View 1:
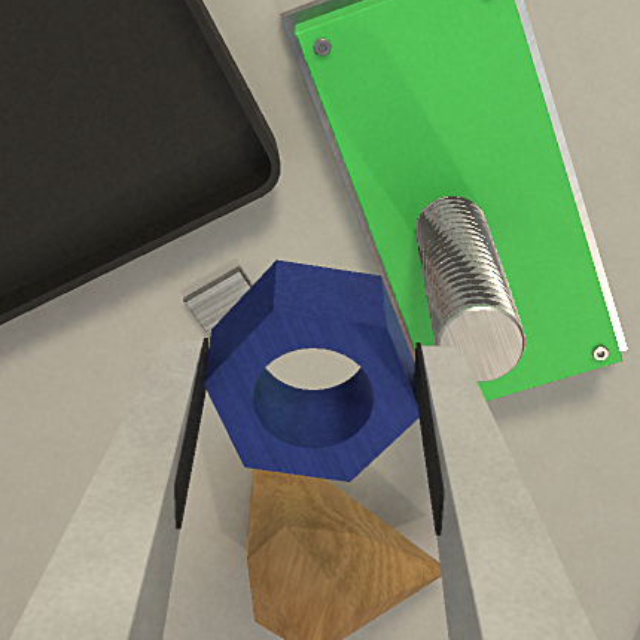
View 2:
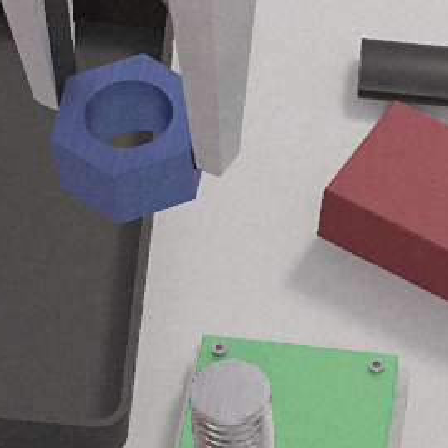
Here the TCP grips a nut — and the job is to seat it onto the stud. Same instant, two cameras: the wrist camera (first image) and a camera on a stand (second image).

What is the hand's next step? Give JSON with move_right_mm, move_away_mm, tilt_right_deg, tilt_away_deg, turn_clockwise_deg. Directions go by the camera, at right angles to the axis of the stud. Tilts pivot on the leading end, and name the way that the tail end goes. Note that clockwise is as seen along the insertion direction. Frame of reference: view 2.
{"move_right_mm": 17.2, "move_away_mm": -39.4, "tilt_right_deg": 1, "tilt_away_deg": 2, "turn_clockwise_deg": 0}
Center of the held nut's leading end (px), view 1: (313,343)
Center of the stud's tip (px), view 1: (481,346)
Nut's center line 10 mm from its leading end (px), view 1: (313,375)
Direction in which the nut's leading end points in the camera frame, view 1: [0.01, -0.43, 0.90]
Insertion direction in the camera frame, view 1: [0.02, -0.39, 0.92]
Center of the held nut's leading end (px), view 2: (135,163)
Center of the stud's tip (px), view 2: (229,389)
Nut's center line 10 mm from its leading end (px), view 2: (131,134)
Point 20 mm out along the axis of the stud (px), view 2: (226,337)
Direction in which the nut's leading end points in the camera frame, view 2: [0.06, 0.53, 0.85]
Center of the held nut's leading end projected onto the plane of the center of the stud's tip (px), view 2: (147,269)
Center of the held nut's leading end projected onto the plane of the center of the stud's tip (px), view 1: (314,251)

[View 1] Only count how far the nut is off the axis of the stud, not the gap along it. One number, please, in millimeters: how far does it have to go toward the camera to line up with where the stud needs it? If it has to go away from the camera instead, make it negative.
-27.8 mm

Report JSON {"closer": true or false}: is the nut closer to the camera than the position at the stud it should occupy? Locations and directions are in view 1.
{"closer": true}
